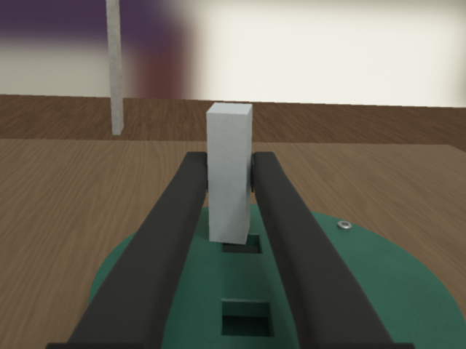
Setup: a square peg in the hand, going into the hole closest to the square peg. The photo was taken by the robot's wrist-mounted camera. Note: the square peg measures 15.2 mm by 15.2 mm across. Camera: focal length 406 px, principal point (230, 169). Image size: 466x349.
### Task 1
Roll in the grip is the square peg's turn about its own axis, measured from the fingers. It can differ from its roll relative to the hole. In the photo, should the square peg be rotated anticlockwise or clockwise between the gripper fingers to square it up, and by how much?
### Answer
It should be rotated 10° anticlockwise between the fingers.

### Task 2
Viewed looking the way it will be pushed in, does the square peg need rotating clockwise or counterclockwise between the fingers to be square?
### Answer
counterclockwise

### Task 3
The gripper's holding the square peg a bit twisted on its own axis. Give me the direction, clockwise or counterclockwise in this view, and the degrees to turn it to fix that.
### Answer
Counterclockwise, 10°

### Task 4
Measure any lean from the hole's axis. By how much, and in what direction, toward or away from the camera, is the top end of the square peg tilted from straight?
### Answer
3° toward the camera

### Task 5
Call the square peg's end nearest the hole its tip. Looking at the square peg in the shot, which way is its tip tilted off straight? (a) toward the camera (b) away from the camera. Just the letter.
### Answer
b

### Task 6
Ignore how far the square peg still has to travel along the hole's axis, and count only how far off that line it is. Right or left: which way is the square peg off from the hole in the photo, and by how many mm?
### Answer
Left, 4.9 mm

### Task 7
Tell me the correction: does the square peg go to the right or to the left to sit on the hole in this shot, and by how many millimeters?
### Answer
To the right, 4.9 millimeters

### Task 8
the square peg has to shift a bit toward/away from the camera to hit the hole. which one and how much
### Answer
toward, 5.5 mm

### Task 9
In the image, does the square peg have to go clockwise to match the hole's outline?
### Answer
No.

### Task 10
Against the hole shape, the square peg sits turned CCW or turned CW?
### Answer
CW

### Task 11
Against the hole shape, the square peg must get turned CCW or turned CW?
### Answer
CCW

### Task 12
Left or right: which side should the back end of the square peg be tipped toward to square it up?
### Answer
Right
